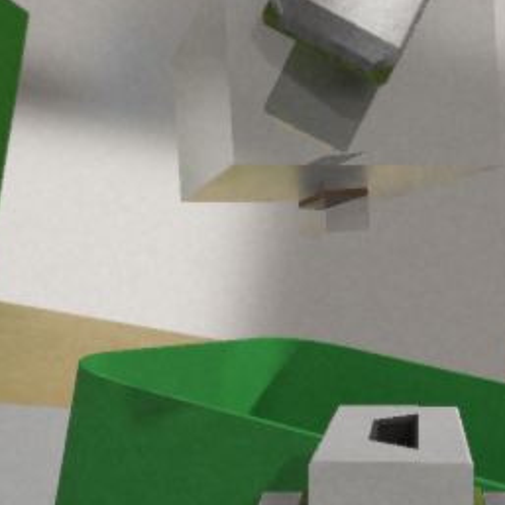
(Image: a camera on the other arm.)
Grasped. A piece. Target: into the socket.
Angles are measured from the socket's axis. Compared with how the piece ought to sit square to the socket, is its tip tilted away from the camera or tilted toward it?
Toward it
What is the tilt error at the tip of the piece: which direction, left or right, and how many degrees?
Right, 3°
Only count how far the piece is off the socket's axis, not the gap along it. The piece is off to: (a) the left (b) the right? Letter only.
a
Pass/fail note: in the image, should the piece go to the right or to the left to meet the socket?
To the right
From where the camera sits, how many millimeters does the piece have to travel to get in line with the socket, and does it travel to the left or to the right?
9 mm, to the right
